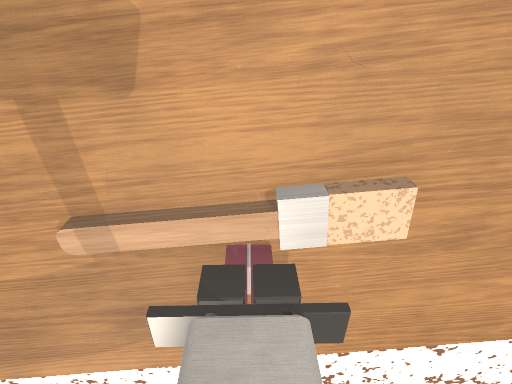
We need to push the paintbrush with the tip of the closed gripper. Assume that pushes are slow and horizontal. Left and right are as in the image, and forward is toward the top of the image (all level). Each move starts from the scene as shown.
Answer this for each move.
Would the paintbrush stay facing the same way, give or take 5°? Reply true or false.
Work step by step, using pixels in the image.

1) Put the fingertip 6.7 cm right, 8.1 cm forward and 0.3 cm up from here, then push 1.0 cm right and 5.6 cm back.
Center of mass: [258, 220]
Path: [392, 127] to [386, 225]
Looking along the push, its line passes 7.0 cm left of the center of mass.
Pushing on the left turns it clockwise.
Answer: false

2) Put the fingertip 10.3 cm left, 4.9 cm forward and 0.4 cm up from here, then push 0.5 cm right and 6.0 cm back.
Center of mass: [258, 220]
Path: [44, 192] to [89, 277]
Looking along the push, its line passes 10.6 cm right of the center of mass.
Pushing on the right turns it counterclockwise.
Answer: false
